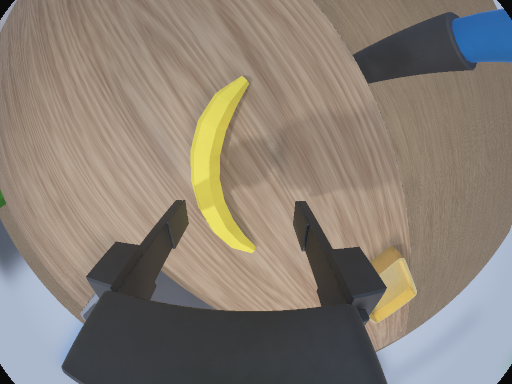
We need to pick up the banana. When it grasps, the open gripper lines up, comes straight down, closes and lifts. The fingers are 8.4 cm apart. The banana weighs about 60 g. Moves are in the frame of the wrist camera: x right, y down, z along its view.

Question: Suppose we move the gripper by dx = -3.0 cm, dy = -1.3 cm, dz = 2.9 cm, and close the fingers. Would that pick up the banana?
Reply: Yes.

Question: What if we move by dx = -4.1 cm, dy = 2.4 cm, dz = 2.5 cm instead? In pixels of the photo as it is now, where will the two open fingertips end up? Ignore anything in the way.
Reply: (159, 232) and (243, 236)

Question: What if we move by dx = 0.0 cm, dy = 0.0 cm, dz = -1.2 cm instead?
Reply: (181, 213) and (297, 214)
